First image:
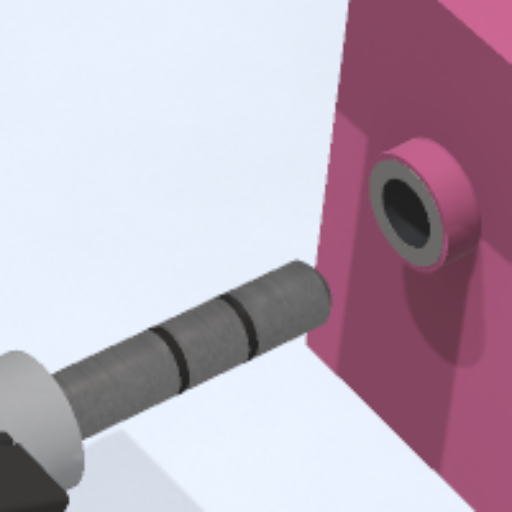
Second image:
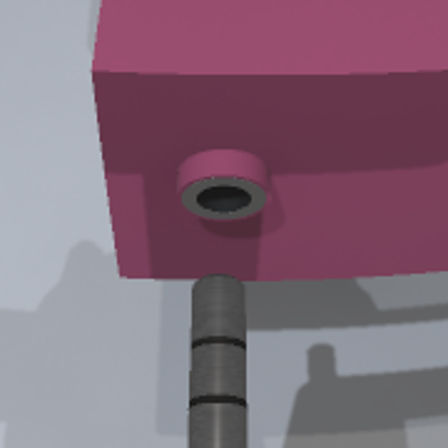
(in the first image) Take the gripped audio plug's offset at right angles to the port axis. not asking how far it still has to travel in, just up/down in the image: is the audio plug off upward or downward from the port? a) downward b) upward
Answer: a
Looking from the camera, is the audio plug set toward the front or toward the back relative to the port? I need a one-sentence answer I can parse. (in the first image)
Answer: It is set toward the back.
